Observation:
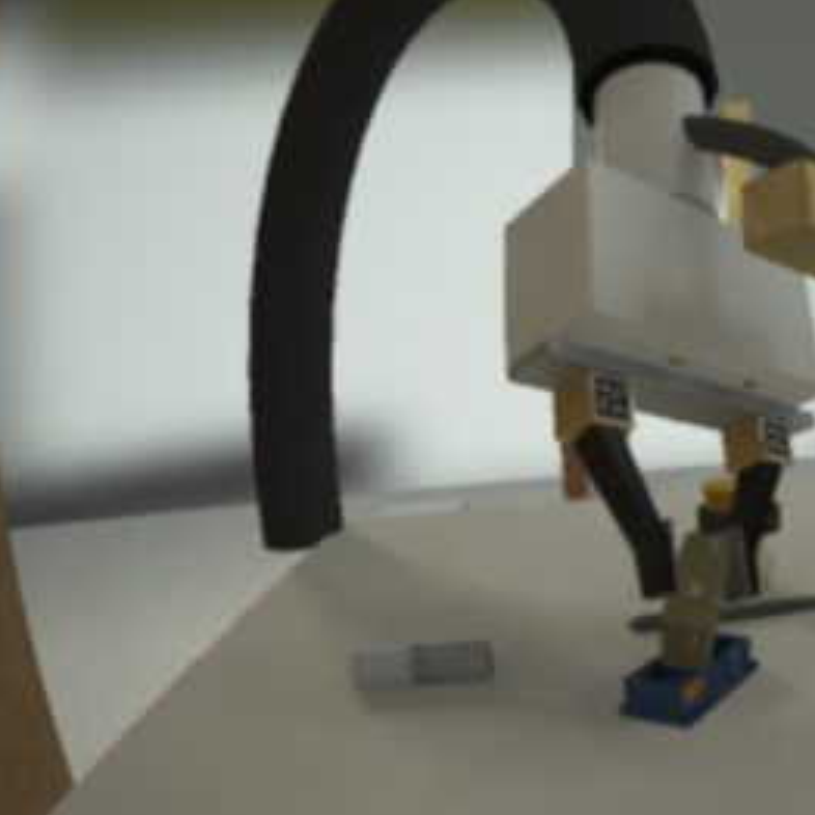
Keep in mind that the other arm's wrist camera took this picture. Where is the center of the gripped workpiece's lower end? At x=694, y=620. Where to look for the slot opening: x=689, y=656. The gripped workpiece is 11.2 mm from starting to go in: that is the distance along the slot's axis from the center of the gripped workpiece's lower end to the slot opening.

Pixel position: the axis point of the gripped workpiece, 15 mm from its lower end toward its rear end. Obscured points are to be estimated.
x=696, y=589
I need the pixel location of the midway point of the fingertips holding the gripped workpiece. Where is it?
x=703, y=598
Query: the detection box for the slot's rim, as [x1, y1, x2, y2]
[631, 632, 742, 685]
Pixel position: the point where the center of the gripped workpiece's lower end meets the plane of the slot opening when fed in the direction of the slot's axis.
x=697, y=652
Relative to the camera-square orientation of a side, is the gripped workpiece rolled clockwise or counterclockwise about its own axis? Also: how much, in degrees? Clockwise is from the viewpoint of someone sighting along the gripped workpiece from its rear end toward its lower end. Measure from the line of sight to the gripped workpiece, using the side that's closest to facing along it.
9.2° clockwise
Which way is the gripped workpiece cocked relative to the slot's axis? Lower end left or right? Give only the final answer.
Left
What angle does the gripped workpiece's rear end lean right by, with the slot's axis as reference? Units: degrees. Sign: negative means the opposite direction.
3.8
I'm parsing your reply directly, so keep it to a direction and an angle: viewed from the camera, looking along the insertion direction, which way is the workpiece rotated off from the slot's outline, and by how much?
counterclockwise 16.9°
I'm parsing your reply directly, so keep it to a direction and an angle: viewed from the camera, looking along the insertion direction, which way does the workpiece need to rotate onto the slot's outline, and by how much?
clockwise 16.9°
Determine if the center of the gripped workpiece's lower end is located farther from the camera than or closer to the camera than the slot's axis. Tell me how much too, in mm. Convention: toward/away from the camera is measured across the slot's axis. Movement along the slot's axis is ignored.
Can't tell exactly from this view: somewhere between 6.0 mm closer and 6.0 mm farther. A closer look or another angle would help.
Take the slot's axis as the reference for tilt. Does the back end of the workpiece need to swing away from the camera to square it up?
Yes
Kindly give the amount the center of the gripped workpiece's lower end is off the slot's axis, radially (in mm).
4.0
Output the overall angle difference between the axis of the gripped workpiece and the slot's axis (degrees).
31.2
